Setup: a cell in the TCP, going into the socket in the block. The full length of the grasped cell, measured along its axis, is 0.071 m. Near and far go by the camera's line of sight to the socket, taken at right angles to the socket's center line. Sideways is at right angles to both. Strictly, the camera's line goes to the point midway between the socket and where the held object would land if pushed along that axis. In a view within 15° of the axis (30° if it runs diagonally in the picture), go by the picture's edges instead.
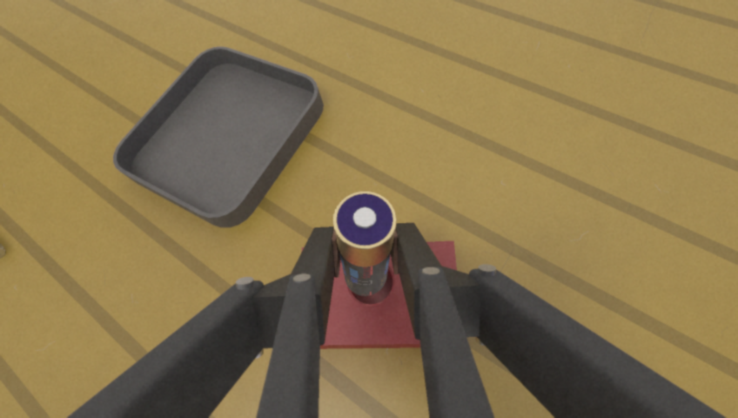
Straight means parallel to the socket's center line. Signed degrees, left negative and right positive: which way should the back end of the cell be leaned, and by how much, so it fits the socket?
-7.0°

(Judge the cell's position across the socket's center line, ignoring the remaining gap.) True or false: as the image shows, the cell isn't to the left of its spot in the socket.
False

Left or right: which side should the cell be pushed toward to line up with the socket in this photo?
right

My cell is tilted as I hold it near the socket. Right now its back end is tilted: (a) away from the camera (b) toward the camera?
b
